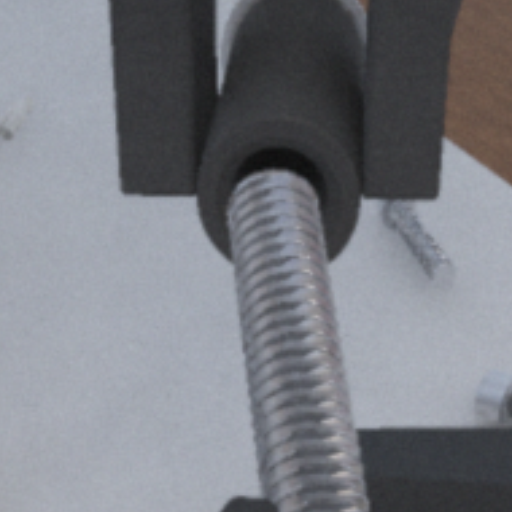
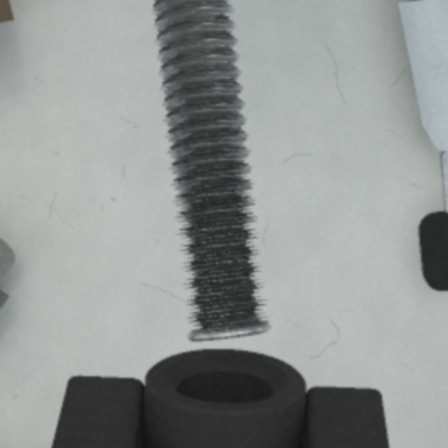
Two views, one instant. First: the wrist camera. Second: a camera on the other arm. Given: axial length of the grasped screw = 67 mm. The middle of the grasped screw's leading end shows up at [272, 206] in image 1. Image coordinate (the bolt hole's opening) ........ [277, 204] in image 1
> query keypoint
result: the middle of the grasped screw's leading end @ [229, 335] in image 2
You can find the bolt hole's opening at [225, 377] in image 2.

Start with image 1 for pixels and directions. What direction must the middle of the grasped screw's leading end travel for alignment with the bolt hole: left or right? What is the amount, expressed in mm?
Right, 0.6 mm
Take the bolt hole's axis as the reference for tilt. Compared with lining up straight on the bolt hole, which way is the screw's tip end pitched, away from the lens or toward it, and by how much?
Toward the lens, 15°
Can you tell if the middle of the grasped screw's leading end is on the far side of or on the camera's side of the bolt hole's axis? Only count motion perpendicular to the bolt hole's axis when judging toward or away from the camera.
Camera's side
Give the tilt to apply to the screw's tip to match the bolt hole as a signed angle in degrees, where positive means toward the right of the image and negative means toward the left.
+12°
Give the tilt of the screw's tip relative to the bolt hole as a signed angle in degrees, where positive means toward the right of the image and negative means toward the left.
-12°
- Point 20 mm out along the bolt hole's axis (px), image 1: [264, 298]
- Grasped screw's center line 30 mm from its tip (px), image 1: [304, 434]
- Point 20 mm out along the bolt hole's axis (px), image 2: [234, 209]
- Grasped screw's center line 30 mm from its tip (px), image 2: [200, 77]
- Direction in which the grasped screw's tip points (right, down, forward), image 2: [0.12, 0.98, -0.15]
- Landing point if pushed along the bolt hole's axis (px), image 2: [227, 385]
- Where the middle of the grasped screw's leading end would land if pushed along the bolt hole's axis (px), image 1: [275, 181]
